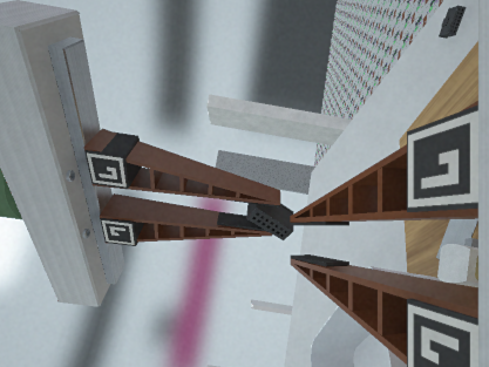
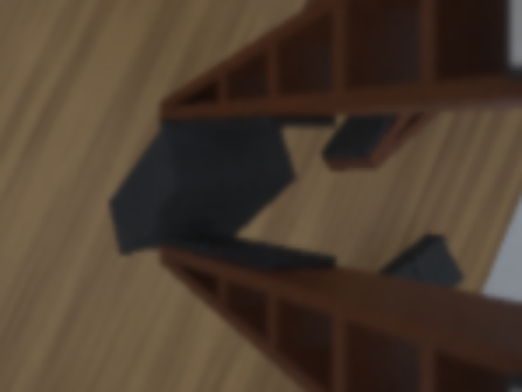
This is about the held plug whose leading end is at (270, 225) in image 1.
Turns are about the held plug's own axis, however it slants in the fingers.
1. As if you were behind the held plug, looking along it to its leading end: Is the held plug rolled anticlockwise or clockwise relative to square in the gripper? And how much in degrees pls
Anticlockwise, 28°

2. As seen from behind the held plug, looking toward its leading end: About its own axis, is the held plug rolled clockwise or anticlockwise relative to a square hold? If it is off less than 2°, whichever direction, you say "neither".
Anticlockwise
